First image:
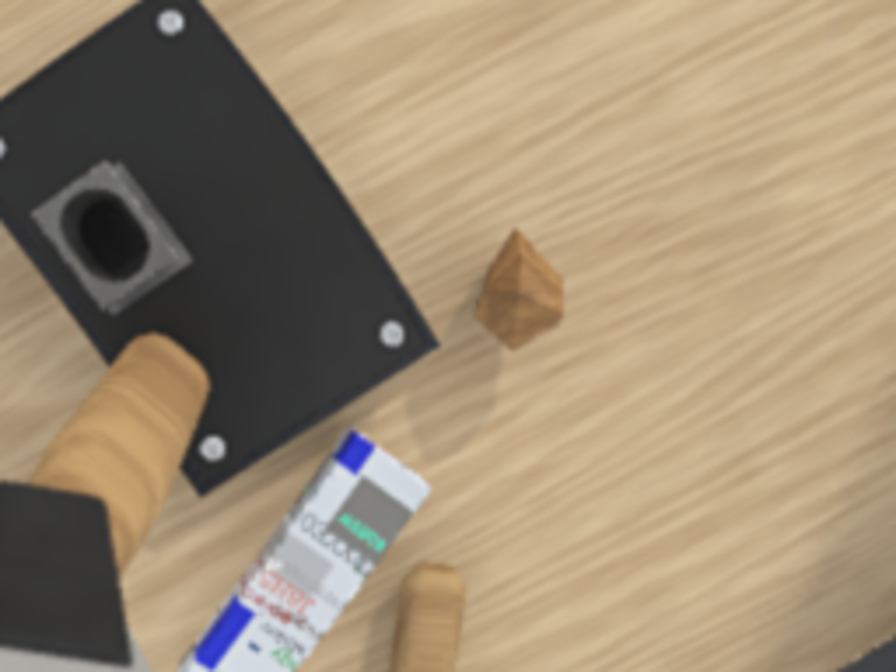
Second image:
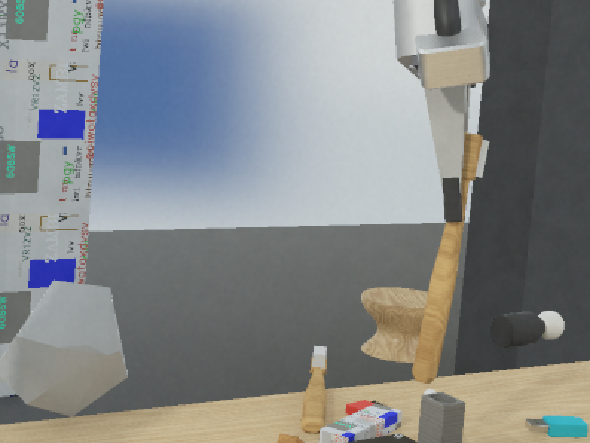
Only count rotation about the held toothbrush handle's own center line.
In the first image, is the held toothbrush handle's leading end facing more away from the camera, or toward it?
Away
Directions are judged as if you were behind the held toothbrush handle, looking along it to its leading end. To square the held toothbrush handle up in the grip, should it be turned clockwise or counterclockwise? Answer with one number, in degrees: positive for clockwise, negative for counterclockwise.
-27
